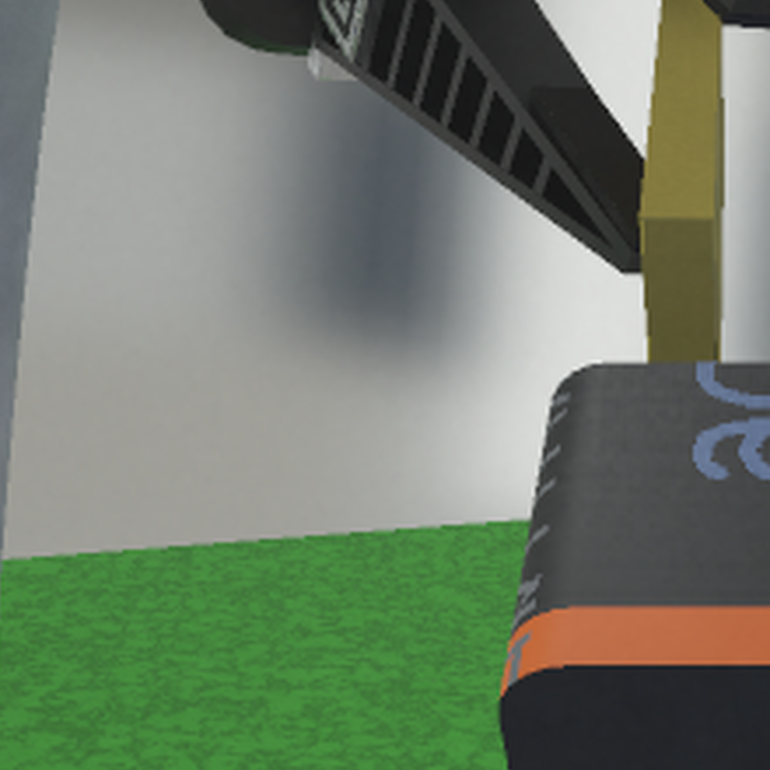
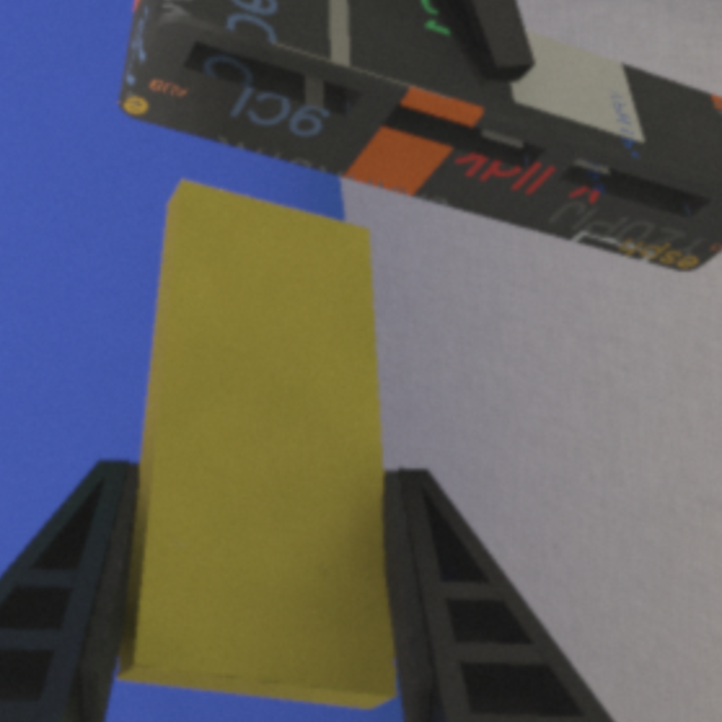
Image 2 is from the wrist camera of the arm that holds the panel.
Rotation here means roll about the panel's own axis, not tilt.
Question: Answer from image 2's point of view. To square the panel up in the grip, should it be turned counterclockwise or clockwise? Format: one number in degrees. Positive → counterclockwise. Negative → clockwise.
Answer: 21
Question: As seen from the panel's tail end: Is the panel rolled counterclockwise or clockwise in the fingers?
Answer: clockwise
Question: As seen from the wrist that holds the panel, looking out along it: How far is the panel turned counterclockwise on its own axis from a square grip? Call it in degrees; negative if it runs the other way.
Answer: -21
